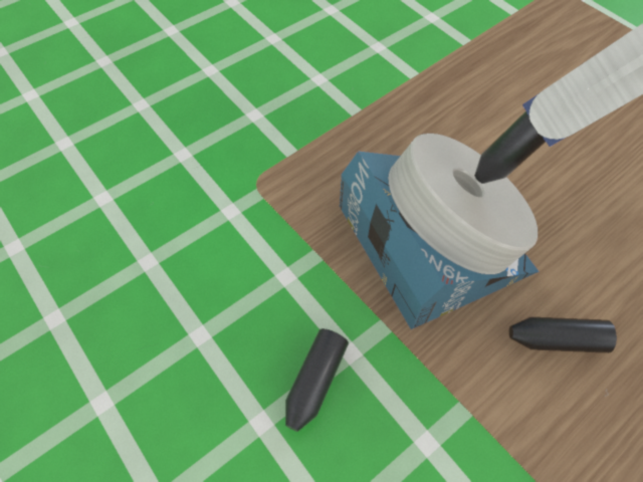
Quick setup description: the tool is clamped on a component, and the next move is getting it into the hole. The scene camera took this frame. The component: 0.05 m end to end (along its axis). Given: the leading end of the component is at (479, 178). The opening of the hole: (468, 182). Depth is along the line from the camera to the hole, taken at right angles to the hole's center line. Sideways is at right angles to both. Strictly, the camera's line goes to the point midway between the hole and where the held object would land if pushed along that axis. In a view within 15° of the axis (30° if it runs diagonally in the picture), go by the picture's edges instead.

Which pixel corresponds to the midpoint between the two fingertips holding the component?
(540, 122)
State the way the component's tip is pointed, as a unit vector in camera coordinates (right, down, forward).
[-0.51, 0.58, 0.64]
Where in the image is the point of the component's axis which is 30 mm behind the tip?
(523, 137)
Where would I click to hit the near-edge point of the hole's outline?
(463, 187)
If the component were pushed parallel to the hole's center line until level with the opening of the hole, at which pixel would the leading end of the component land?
(471, 187)
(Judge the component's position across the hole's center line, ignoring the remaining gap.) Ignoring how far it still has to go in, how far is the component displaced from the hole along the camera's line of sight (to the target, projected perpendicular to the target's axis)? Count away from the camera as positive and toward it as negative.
-3.0 mm
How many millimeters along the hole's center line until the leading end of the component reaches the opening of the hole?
6.5 mm
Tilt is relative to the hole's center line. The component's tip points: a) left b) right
a
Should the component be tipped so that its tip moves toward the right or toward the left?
Its tip should move toward the right.
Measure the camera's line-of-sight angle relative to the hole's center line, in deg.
67 deg
